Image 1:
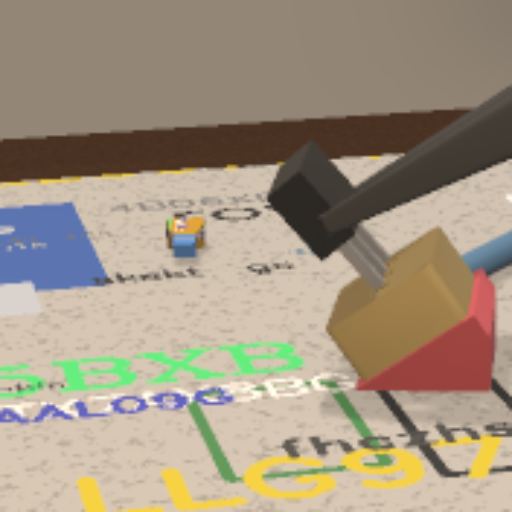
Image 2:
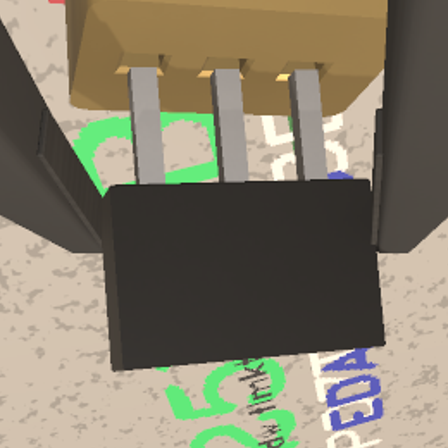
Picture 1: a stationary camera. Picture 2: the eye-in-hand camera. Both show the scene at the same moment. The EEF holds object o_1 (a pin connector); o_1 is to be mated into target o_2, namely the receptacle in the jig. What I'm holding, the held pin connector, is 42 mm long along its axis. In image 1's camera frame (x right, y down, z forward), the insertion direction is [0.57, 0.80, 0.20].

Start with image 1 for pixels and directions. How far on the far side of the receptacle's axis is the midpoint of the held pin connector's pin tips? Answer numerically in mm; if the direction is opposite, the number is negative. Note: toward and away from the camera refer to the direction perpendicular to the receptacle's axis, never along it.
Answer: 0.3
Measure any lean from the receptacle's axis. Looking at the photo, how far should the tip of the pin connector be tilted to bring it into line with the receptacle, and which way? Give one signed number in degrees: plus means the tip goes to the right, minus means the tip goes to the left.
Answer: -6°
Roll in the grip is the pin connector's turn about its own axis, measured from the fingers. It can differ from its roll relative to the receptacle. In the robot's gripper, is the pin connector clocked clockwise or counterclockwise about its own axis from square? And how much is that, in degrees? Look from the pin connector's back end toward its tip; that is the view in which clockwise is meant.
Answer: clockwise, 21°
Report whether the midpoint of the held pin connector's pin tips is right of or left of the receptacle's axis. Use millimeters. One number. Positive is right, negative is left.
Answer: 0.1
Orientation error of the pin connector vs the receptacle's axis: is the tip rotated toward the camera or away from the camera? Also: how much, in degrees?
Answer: 0°
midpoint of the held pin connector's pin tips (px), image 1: (382,273)
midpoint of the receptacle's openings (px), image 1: (384,275)
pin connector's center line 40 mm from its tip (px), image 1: (293,172)
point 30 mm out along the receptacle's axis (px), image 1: (325,193)
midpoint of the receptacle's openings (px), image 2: (226,68)
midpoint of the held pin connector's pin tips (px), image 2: (224,72)
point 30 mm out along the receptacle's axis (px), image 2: (242,268)
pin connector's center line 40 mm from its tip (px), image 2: (248,346)
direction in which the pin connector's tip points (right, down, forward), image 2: [-0.09, -0.99, 0.08]
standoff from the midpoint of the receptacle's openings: 0.7 mm
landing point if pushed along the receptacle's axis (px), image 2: (224,67)
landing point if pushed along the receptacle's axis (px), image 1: (384,275)
